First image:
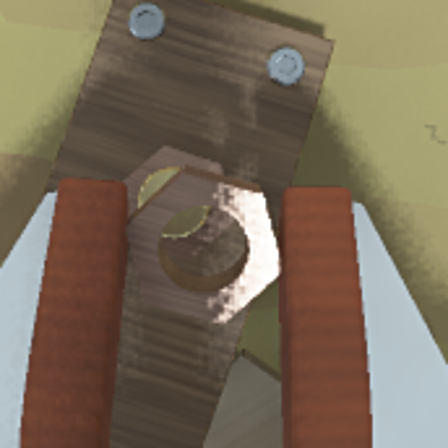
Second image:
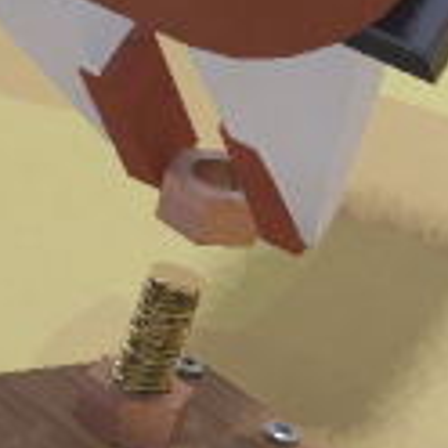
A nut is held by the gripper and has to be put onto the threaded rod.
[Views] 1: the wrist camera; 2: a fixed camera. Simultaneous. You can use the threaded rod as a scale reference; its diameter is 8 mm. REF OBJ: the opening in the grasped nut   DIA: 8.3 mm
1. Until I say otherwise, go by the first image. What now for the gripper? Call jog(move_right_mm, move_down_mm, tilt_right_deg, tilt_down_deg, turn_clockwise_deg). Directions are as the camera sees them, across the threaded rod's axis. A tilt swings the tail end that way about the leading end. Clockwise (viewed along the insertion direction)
jog(-3.2, -3.3, 1, -9, 0)
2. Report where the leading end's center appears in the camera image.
(203,235)
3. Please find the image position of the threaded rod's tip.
(173,202)
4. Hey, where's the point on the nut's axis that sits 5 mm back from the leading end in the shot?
(203,246)
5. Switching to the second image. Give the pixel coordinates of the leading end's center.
(210,221)
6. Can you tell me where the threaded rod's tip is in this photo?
(177,274)
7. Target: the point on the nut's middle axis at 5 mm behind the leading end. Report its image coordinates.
(219,186)
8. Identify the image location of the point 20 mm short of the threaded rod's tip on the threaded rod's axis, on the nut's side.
(226,132)
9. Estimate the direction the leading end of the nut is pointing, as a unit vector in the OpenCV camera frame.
[-0.27, 0.91, 0.31]
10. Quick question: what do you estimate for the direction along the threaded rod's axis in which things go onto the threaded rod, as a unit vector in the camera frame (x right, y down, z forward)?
[-0.33, 0.93, 0.16]
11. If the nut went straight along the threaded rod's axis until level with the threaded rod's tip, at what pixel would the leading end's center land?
(187,290)
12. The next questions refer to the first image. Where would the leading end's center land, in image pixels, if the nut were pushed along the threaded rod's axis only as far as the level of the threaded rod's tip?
(203,232)
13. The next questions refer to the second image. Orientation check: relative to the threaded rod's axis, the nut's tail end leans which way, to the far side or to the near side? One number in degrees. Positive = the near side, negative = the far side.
8
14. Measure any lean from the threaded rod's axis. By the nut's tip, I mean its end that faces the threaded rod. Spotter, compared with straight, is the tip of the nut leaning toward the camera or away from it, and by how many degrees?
Away from the camera, 8°
